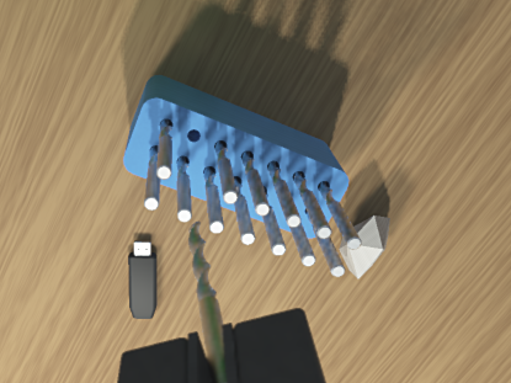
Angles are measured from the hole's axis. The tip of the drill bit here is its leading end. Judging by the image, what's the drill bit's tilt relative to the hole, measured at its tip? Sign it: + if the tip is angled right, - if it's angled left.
-4°
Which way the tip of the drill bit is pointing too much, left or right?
It points too much to the left.
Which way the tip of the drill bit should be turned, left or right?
It should be turned to the right.
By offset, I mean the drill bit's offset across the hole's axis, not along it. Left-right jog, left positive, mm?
-1.8 mm
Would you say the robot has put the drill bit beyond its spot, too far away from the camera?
Yes
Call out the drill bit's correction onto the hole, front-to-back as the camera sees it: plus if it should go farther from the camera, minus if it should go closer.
-3.0 mm
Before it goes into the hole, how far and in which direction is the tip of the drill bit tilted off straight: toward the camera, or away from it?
4° toward the camera
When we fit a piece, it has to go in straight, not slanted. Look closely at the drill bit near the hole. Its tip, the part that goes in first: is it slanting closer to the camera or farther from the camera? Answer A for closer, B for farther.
A
